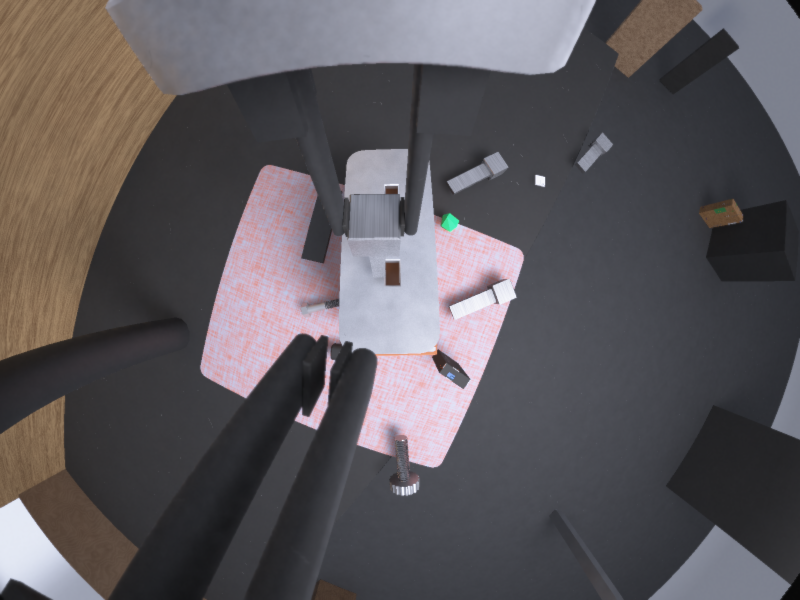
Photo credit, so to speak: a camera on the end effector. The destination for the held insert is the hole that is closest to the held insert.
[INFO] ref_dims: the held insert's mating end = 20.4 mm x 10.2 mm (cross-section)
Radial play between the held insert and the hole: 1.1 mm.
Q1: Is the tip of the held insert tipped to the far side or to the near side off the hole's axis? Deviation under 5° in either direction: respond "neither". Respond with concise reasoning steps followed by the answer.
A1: If it were straight, the held insert would be seen about 19° from end-on
It's seen about 17° from end-on
Its back end leans 19 - 17 = 2° to the near side, so its tip points to the far side
Final answer: neither

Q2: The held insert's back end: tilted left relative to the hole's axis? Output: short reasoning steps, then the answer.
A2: Tip at (379, 265)
50 mm back along its center line: (377, 244)
If it were straight, that would be at (374, 242)
The difference has a component of 2.2 px right
At about 1.46 px/mm, that's 2.2 / 1.46 = 1.5 mm
Its back end leans asin(1.5 / 50) = 2° that way, so its tip points left
Final answer: No

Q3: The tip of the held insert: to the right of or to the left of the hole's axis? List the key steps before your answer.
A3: Tip at (379, 265), hole at (392, 272)
Gap along the axis ≈ 6.7 mm
Pushed straight in, it lands at (380, 268)
Its miss has a component of 11.5 px left
Scale that way ≈ 1.17 px/mm
Offset = 11.5 / 1.17 = 9.8 mm
Final answer: Left

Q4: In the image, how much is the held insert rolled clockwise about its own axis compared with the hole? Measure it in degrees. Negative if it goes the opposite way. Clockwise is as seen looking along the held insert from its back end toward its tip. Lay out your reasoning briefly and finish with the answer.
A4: Across its tip, its midline runs from (373, 265) to (385, 265)
Matched to the hole, that would run from (373, 266) to (385, 265)
So it's rolled about 1° clockwise
Final answer: 1

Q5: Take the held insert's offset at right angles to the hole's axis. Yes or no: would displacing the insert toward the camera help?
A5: Yes
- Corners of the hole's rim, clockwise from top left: (385, 260), (399, 260), (399, 285), (385, 285)
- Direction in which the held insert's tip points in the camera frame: [-0.01, 0.20, 0.98]
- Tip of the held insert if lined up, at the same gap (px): (392, 270)
